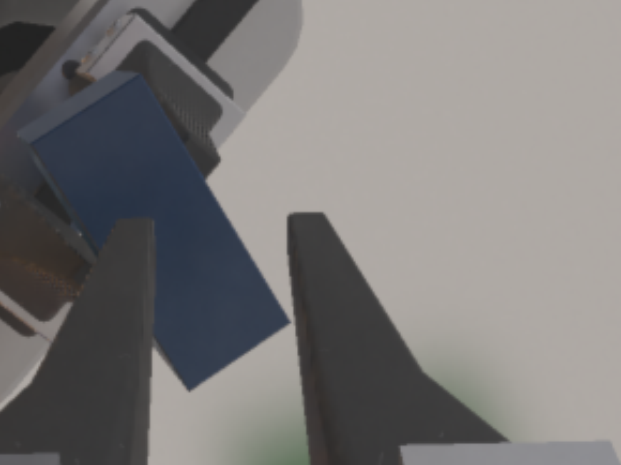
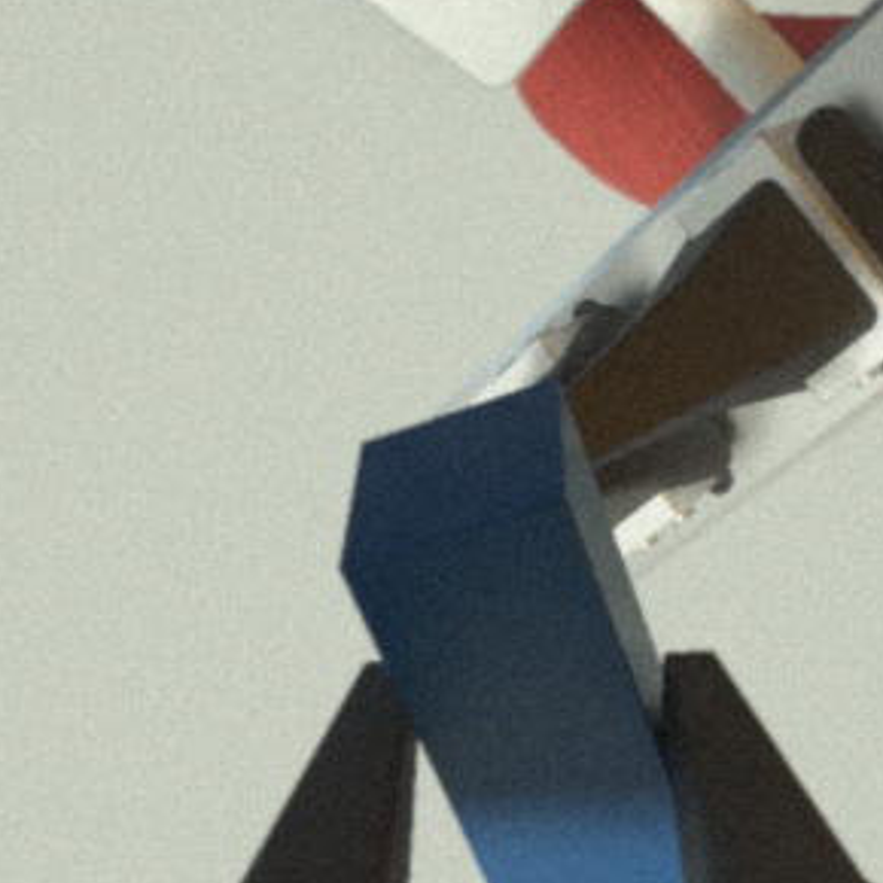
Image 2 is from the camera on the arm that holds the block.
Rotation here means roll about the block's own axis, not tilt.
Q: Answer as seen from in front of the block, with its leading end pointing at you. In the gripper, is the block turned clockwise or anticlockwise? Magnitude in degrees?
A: Clockwise, 17°
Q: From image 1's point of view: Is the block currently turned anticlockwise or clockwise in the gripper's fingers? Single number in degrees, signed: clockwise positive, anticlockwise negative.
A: 17
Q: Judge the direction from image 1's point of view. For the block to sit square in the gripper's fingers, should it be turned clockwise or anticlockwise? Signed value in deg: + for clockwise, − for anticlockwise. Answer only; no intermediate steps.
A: -17
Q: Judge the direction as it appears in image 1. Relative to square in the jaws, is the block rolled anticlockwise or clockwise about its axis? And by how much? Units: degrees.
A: Clockwise, 17°
